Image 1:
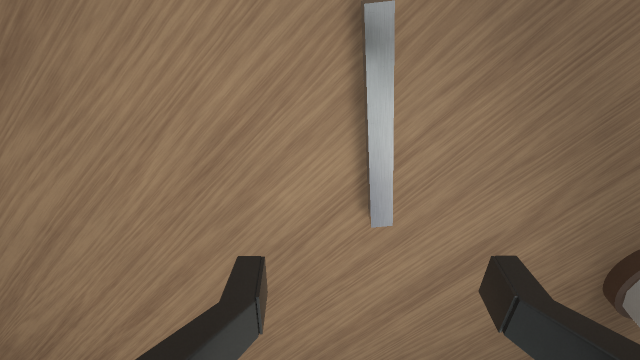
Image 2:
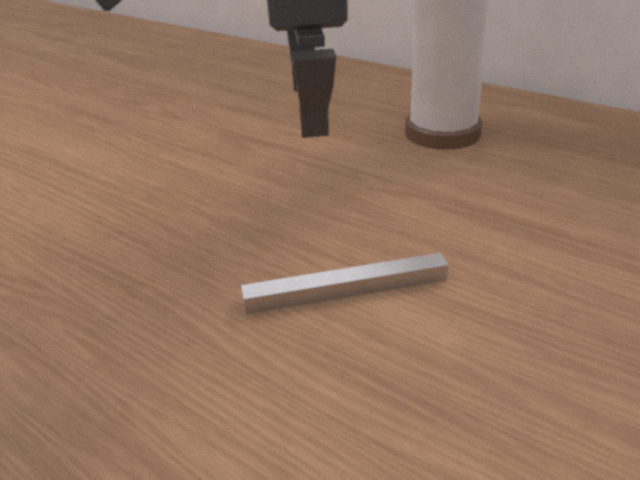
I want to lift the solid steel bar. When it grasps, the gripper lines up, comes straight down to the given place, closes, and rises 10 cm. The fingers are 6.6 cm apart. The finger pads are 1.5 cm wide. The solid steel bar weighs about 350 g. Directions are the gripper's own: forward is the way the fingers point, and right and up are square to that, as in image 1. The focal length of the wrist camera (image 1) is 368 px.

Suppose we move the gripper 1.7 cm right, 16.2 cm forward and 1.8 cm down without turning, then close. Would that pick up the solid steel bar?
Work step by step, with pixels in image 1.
Open fingertips: [316, 118] and [410, 119]
Their height above the table: 0.4 cm
Way in: clear.
The fingers overlap it by 1.2 cm from their tips.
Width at the pads: 1.8 cm
Once gripped, the pads press on it about 5° from head-on.
Weight: about 350 g
Center of mass: [379, 129], 0.6 cm horizontally from the middle of where it's gripped
The pads can hold that.
Answer: Yes.

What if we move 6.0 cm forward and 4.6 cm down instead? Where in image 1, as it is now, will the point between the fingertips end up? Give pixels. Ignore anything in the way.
[349, 249]

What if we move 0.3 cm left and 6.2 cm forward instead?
[348, 169]

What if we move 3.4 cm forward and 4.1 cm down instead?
[354, 281]

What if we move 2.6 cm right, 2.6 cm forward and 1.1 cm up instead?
[442, 195]

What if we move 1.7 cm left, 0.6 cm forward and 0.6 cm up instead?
[318, 246]

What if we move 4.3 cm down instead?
[364, 358]

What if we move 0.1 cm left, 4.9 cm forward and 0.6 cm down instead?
[354, 197]
